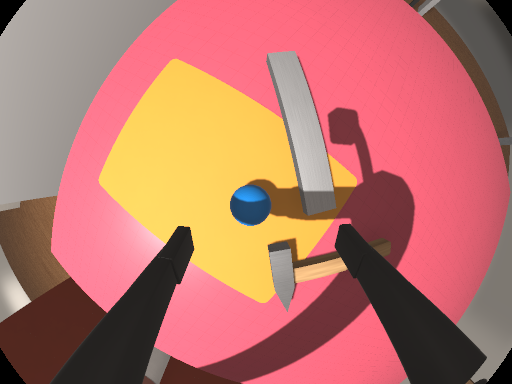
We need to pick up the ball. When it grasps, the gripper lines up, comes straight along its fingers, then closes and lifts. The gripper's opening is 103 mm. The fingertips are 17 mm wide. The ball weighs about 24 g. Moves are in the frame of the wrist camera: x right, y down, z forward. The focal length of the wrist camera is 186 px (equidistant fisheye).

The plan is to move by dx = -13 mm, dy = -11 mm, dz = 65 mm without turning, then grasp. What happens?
It's held firmly, and lifts cleanly.

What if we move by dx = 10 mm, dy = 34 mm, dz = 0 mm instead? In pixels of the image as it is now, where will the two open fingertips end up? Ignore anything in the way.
(209, 282) and (344, 276)

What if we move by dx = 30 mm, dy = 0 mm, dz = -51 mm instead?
(221, 270) and (414, 249)

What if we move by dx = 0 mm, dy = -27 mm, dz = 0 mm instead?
(191, 199) and (337, 198)

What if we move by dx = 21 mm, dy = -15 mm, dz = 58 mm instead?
(231, 210) and (332, 208)

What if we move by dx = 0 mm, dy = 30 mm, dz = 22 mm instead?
(203, 266) and (323, 263)

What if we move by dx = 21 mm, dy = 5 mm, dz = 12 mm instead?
(224, 242) and (352, 237)

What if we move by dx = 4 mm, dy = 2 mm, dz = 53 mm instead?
(214, 227) and (318, 226)

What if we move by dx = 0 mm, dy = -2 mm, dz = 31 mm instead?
(204, 227) and (322, 226)
